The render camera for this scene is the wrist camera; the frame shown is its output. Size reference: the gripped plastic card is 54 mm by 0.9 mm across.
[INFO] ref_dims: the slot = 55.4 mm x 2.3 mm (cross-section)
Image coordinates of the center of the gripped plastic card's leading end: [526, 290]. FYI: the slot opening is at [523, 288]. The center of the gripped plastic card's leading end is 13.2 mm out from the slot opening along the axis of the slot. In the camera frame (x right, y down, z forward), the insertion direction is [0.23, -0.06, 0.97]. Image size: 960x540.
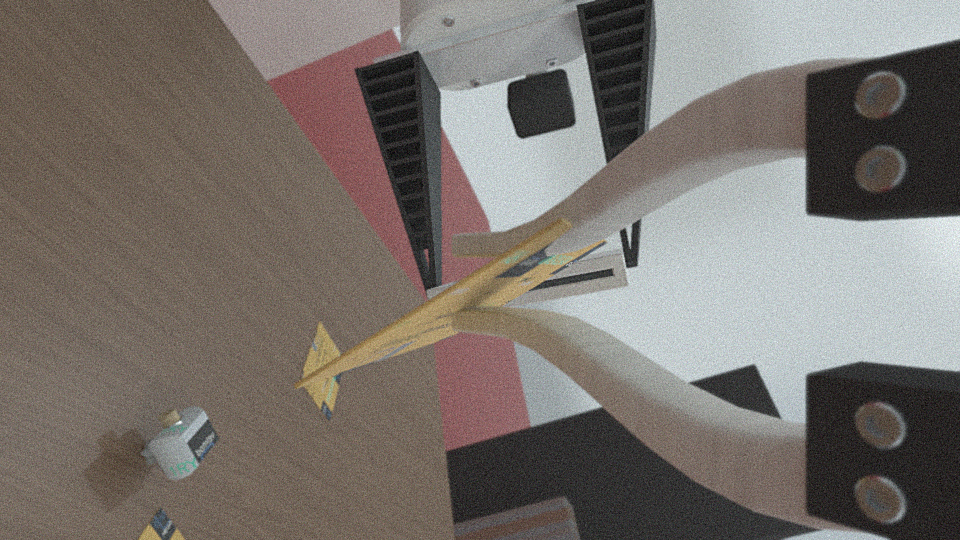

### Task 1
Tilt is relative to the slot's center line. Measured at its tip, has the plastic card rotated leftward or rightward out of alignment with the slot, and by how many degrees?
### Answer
Rightward, 3°
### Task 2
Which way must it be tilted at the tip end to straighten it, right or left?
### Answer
left
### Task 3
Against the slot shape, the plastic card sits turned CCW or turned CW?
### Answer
CCW
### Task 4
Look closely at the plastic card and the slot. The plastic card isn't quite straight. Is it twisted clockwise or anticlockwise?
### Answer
anticlockwise
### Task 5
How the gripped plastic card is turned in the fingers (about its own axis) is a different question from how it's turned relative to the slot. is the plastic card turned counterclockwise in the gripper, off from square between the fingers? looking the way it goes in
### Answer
yes
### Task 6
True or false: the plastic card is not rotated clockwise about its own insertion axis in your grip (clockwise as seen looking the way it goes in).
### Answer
True
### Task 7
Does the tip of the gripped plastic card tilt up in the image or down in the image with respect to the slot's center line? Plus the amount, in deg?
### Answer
3° down
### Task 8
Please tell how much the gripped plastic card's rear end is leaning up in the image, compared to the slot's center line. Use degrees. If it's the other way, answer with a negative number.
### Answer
3
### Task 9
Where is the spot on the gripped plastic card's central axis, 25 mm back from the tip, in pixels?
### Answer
[506, 293]
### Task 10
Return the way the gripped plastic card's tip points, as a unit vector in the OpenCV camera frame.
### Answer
[0.28, 0.00, 0.96]
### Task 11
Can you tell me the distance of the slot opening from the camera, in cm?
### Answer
20.0 cm
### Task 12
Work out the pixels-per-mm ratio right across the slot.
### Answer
3.2
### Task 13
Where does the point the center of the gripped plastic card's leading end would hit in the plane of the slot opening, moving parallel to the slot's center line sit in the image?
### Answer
[532, 286]
